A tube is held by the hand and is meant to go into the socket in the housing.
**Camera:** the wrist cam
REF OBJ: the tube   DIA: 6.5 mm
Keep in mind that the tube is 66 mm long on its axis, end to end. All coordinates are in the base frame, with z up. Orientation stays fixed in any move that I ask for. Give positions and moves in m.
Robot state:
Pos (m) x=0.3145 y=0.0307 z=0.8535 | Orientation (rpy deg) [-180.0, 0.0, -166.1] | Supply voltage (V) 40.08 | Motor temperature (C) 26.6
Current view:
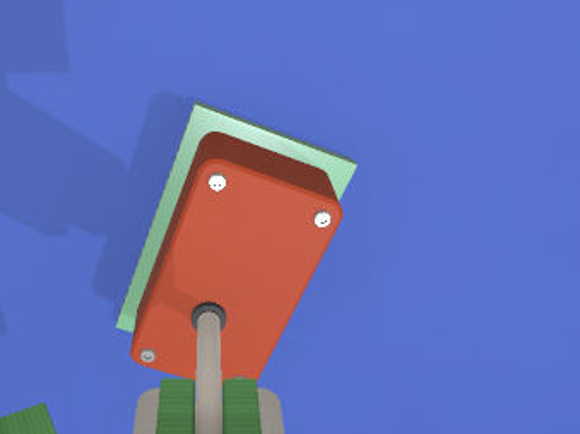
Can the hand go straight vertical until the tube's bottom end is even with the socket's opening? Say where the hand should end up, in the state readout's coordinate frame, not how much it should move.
x=0.3145 y=0.0307 z=0.8531
